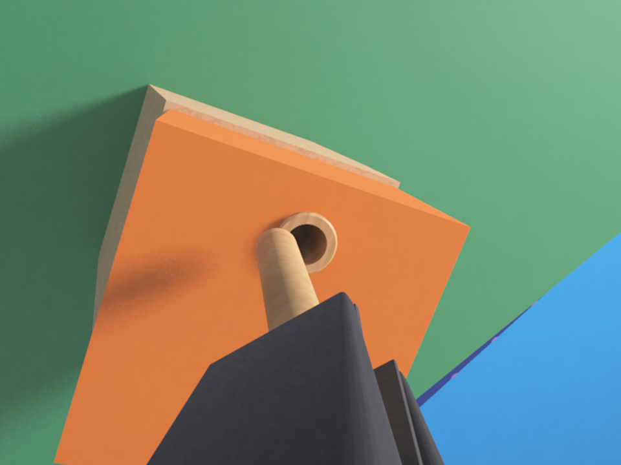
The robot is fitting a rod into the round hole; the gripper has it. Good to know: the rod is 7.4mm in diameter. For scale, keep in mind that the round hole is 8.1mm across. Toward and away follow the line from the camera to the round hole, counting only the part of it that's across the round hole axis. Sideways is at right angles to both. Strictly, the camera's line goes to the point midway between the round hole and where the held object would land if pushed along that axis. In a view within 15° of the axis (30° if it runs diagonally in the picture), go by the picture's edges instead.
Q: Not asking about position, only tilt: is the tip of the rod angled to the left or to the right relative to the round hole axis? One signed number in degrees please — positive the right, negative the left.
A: 4

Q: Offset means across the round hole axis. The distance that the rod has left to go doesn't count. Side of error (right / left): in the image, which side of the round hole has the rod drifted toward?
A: Left

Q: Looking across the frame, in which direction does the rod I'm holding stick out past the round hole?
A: To the left.

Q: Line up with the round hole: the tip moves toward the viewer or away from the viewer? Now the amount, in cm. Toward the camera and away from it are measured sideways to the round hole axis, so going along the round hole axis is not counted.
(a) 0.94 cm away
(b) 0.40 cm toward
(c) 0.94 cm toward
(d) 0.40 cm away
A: d

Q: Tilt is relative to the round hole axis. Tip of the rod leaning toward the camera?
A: Yes

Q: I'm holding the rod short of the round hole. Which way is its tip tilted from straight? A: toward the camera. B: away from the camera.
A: A
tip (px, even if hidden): (275, 246)
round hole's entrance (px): (306, 244)
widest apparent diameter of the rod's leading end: 32 px
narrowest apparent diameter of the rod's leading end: 29 px
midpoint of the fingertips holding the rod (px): (308, 369)
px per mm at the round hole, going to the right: 5.3
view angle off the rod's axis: 21 degrees
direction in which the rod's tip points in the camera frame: [-0.15, -0.33, 0.93]
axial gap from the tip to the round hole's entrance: 0.39 cm
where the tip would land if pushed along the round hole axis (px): (272, 240)
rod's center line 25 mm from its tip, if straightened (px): (299, 298)
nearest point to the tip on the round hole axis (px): (310, 250)
